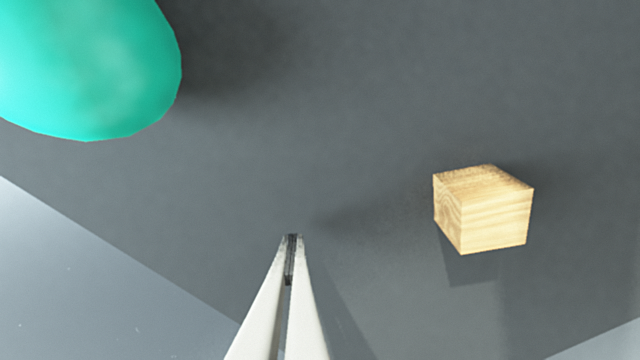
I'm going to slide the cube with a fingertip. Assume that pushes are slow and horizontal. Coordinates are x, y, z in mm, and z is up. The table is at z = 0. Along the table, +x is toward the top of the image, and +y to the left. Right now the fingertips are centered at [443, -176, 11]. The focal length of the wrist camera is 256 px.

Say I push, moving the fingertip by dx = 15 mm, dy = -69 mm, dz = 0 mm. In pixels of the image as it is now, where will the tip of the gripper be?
[451, 209]

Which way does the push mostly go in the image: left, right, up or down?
right

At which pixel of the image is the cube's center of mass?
[476, 206]

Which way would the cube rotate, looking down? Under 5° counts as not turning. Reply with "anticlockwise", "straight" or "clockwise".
straight
